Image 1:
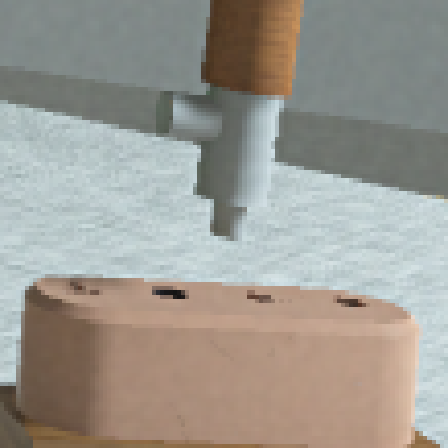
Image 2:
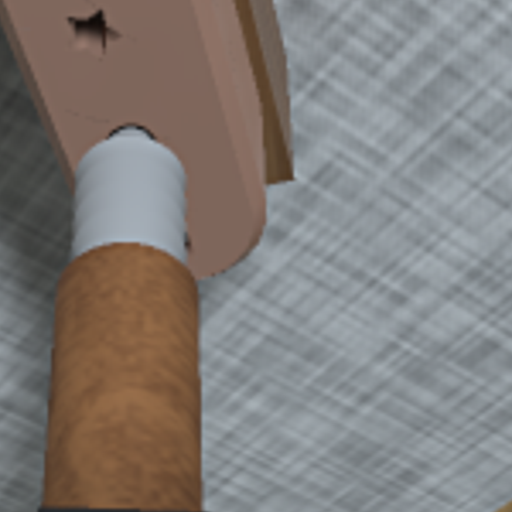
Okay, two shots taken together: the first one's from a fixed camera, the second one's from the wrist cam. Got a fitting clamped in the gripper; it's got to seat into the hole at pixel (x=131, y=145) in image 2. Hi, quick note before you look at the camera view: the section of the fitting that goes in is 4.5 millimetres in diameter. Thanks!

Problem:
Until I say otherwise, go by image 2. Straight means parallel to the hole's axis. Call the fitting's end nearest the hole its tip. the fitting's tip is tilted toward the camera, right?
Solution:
no
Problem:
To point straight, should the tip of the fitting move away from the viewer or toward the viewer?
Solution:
toward
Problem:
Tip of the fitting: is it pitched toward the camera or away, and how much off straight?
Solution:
Away, 3°
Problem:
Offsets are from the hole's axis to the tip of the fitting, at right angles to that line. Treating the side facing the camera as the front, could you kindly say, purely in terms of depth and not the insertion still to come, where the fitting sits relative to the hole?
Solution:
In front of it
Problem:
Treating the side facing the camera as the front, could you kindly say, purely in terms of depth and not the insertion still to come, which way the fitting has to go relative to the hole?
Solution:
Toward the back
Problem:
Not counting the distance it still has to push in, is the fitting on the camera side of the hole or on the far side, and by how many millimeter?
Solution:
On the camera side, 7.1 mm.
